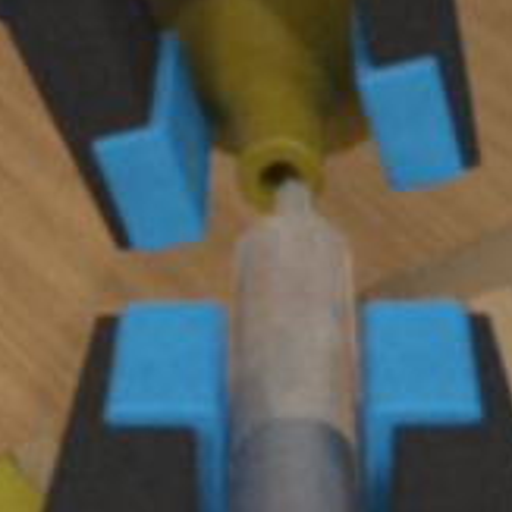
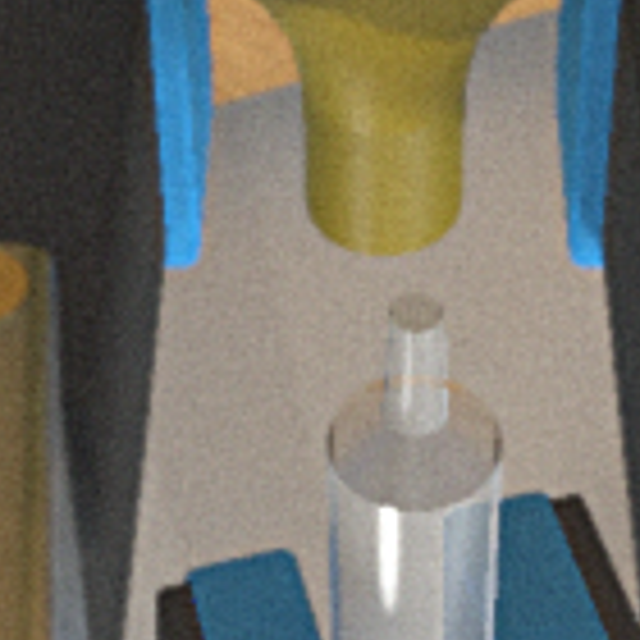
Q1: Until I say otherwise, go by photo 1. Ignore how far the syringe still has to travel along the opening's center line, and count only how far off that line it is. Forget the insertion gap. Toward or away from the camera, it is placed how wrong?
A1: Too much toward the camera
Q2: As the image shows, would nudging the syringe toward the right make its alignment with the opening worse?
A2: Yes
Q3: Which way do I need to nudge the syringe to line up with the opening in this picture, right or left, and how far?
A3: Left, 1.4 mm
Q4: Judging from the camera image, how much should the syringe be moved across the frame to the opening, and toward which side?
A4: 1.4 mm toward the left
